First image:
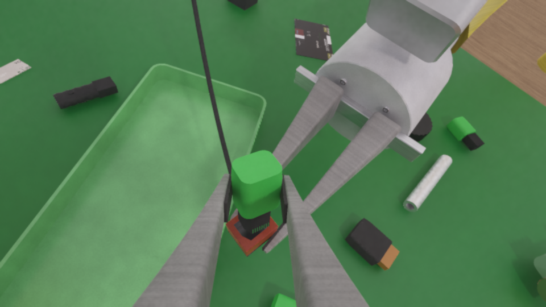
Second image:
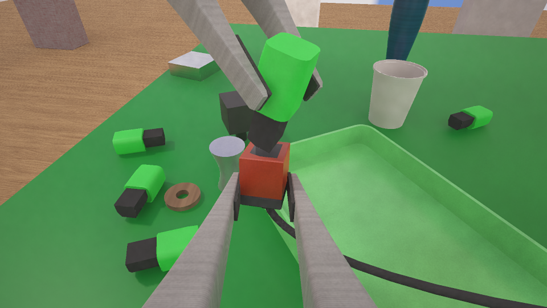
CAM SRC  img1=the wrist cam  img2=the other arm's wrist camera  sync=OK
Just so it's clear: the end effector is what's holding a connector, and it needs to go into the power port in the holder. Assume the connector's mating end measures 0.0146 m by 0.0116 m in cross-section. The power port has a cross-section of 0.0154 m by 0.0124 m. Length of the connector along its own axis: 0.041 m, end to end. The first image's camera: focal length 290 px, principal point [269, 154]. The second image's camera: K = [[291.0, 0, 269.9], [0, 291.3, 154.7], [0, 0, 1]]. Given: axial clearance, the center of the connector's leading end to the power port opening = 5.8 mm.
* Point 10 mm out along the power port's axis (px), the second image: [266, 128]
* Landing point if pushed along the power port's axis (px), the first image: [255, 223]
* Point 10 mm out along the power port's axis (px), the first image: [251, 220]
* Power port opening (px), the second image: [266, 149]
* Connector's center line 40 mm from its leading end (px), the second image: [293, 49]
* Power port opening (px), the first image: [251, 224]
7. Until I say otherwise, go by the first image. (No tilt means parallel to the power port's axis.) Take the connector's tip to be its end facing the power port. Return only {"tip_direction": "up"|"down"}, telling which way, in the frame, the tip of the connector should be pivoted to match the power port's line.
{"tip_direction": "up"}
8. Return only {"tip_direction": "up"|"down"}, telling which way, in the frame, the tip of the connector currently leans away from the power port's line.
{"tip_direction": "down"}
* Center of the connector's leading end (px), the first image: [255, 221]
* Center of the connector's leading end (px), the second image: [264, 138]
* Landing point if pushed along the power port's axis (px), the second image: [263, 150]
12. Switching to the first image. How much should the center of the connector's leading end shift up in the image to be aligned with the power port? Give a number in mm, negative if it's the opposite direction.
-0.6
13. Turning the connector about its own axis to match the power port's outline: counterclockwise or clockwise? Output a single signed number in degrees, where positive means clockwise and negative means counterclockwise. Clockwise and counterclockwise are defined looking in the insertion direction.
-11
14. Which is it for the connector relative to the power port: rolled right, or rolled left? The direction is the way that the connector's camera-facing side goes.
Left
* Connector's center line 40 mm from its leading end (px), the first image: [256, 168]
